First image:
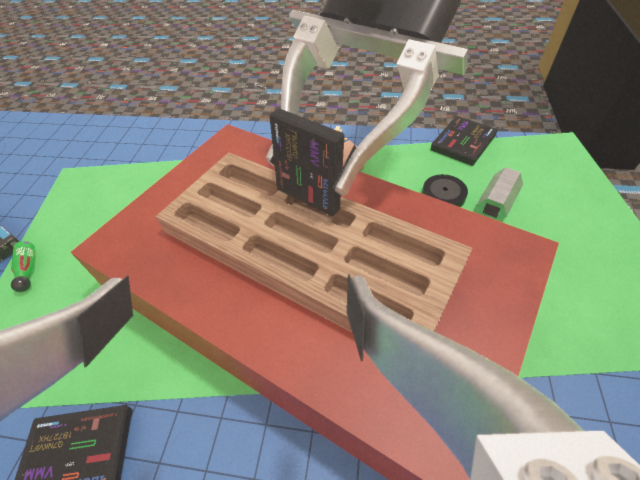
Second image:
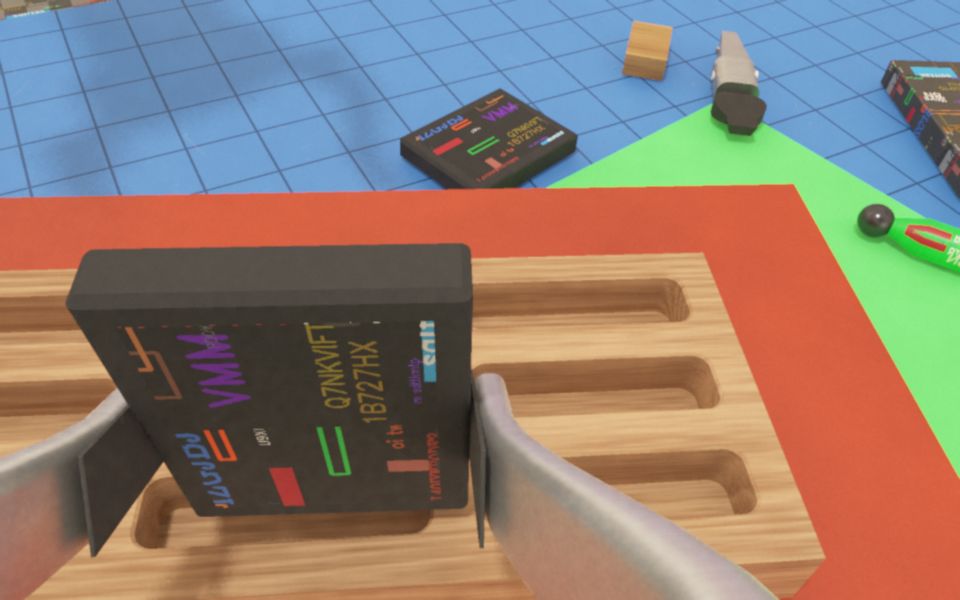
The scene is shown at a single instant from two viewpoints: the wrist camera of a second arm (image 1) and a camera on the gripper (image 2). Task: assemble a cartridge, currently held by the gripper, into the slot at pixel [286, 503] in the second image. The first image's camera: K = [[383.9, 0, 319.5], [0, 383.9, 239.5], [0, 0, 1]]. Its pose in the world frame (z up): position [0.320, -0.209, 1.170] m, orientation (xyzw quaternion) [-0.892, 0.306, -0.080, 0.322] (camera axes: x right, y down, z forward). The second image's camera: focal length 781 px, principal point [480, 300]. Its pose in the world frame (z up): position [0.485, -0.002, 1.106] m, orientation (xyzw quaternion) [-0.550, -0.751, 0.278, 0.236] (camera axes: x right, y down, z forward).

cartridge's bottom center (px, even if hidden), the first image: [307, 199]
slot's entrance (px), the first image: [319, 207]
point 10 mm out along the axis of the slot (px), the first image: [318, 197]
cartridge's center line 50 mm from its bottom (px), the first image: [306, 140]
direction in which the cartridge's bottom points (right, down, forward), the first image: [-0.01, 0.65, 0.76]
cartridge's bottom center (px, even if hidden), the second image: [335, 490]
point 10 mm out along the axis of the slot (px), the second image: [279, 476]
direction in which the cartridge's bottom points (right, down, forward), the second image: [-0.02, 0.63, 0.78]
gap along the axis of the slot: 3.5 mm
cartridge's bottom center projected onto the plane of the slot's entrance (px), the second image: [336, 500]
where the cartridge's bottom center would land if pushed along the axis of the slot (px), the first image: [308, 203]

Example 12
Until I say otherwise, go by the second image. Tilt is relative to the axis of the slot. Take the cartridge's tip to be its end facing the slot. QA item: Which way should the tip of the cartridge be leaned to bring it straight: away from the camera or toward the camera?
The tip should be leaned 3° toward the camera.

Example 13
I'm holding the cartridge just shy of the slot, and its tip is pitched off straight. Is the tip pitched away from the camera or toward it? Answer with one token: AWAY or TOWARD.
AWAY

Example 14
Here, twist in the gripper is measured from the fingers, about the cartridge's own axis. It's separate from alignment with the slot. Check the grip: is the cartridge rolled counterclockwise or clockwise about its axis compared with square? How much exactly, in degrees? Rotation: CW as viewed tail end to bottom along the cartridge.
0 degrees

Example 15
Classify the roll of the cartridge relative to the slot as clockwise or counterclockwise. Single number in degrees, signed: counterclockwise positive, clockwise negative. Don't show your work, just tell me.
-2

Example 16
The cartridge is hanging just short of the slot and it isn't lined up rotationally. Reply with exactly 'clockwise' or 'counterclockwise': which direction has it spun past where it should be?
clockwise

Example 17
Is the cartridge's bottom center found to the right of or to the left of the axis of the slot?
right

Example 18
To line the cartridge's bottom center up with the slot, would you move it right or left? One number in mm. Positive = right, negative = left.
-9.1

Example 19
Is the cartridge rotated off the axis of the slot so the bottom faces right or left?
right

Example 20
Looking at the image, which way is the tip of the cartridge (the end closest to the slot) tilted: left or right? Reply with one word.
right

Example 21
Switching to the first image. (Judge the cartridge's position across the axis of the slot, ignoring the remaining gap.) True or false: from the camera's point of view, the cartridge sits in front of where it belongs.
False

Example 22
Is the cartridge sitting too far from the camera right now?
Yes

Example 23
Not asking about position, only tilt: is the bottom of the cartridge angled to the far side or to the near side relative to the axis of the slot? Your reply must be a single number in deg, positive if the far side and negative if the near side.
-2
